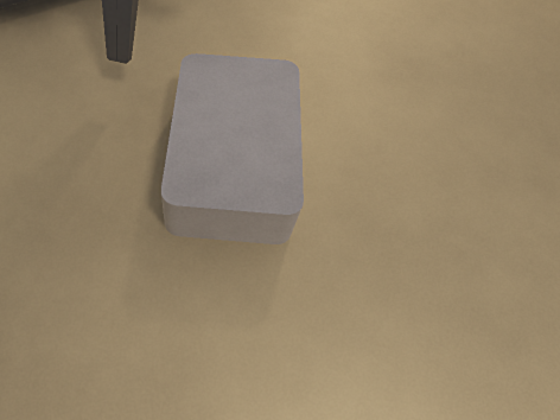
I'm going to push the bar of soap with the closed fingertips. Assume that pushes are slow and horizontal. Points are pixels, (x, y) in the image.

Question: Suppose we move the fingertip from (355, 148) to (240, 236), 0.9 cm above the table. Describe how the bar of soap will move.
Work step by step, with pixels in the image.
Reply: In the image, it goes mostly left.
The center of mass is at (234, 143). Projected to the push's height, it's at (233, 148).
The push's line passes below the center of mass.
Pushing left, below the center of mass, turns it clockwise.
Answer: It slides, and turns clockwise by about 25° (seen from above).
